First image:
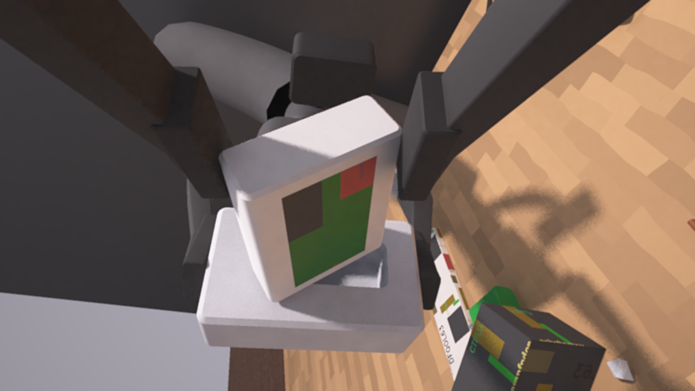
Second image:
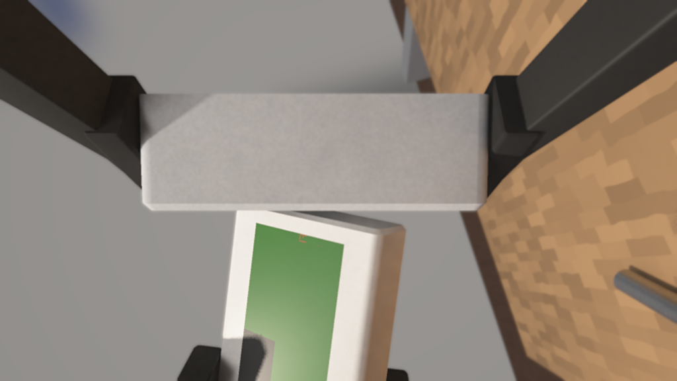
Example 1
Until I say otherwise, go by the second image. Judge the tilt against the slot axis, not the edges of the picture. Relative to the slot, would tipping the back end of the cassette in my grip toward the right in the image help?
Yes
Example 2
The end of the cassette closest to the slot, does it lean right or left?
It leans right.
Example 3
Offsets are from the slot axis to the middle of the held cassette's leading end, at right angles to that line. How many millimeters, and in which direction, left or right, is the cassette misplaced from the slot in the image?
3 mm, left
